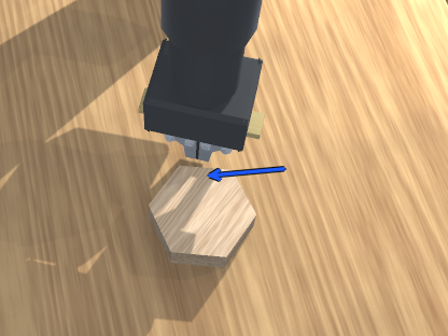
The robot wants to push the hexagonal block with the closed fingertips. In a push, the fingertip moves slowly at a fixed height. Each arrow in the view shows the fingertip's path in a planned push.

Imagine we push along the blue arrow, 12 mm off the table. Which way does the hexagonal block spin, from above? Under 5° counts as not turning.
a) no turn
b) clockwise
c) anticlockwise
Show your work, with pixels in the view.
The push goes from (283, 168) to (210, 175).
In the view, it goes mostly left.
The center of mass is at (201, 216).
The push's line passes above the center of mass.
Pushing left, above the center of mass, turns it counterclockwise.
Answer: c
